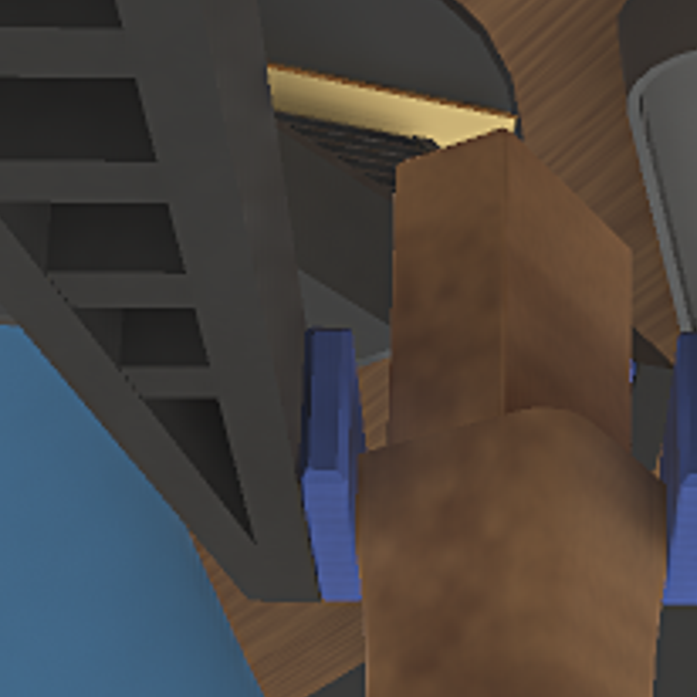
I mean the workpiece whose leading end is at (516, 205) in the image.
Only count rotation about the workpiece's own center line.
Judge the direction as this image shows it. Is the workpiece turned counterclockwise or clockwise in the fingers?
counterclockwise
